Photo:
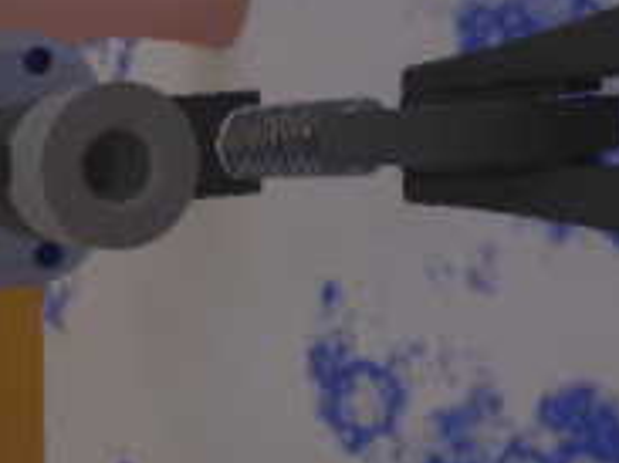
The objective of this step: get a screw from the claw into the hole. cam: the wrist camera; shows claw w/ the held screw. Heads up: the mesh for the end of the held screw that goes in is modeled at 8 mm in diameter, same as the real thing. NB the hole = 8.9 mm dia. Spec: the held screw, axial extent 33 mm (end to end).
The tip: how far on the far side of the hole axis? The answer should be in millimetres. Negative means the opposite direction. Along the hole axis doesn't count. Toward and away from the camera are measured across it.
+8.4

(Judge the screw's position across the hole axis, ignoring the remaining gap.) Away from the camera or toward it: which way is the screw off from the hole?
away
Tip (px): [240, 143]
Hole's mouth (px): [121, 166]
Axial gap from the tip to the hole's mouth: 11.1 mm
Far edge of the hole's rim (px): [155, 164]

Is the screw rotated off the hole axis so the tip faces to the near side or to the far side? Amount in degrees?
Near side, 19 degrees

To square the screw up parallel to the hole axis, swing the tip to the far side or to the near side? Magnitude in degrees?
Far side, 19 degrees
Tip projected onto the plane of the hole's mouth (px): [186, 146]
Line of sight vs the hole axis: 27 degrees
